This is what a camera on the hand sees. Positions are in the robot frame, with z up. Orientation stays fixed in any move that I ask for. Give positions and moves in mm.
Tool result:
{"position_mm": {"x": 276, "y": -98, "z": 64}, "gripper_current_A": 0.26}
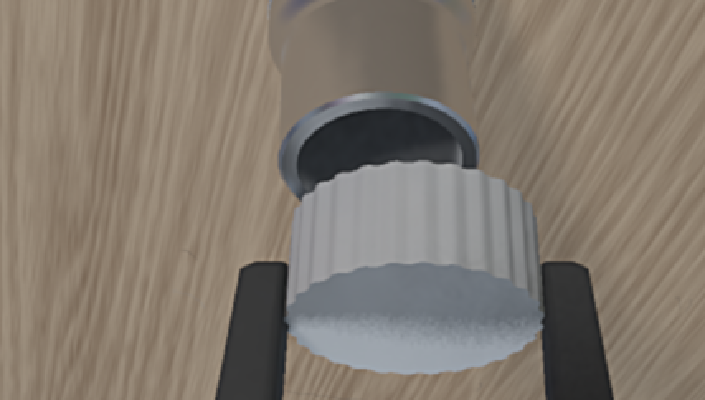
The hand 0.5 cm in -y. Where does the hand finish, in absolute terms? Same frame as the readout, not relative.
{"x": 276, "y": -103, "z": 64}
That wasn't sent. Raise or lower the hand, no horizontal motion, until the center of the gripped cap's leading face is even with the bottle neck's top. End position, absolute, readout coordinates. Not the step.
{"x": 276, "y": -98, "z": 61}
